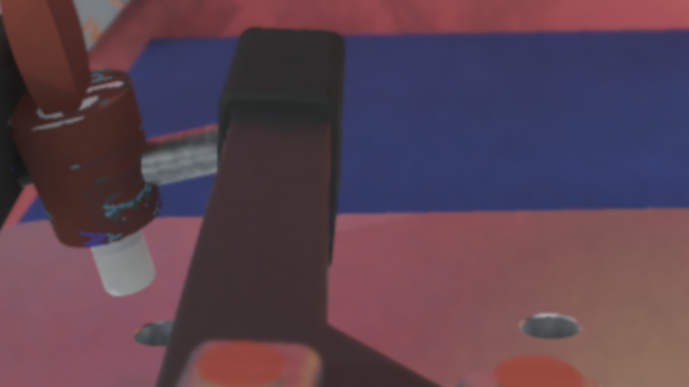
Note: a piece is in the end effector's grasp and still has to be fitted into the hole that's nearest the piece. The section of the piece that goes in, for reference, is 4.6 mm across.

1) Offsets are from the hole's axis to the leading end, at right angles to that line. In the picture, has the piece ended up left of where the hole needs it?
Yes
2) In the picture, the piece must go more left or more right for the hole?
More right
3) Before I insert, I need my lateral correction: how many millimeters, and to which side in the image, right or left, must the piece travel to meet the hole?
2.6 mm, right
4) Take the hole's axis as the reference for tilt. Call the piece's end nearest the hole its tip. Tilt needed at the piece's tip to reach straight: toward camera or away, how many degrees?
Toward, 8°
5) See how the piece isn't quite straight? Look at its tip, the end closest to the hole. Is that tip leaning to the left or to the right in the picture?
Right
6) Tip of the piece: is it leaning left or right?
Right.
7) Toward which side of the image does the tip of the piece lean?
Right
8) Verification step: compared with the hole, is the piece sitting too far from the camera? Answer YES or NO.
NO
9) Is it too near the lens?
Yes
